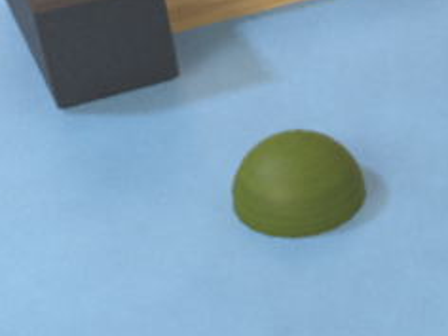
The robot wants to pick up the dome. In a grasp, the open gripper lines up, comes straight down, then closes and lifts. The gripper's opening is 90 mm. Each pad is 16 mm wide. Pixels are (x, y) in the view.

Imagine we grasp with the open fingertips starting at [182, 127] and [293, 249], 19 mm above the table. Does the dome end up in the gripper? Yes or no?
No
